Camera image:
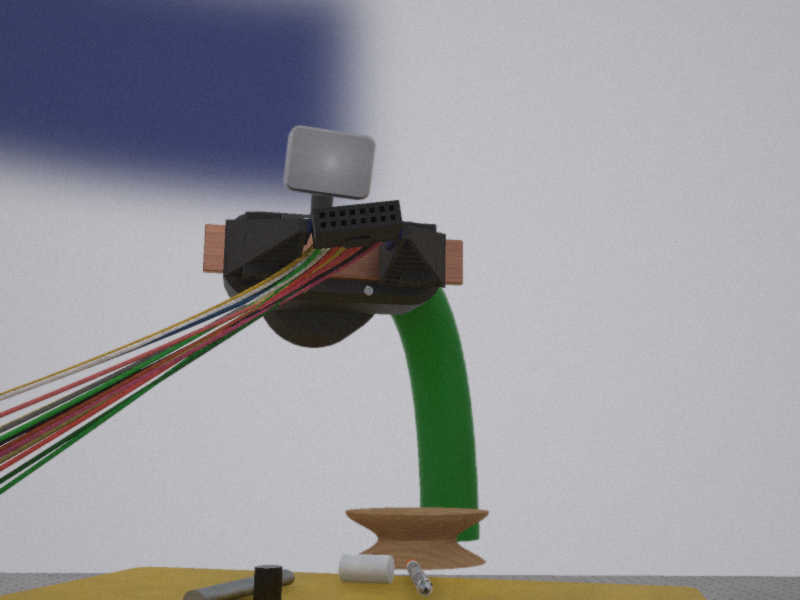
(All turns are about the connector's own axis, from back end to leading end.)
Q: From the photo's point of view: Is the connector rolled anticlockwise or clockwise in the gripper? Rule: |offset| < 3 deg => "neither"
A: anticlockwise
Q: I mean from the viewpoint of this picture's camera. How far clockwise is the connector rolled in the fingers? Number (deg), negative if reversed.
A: -8.6
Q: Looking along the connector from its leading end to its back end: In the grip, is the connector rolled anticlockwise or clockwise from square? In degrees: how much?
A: 8.6 deg anticlockwise
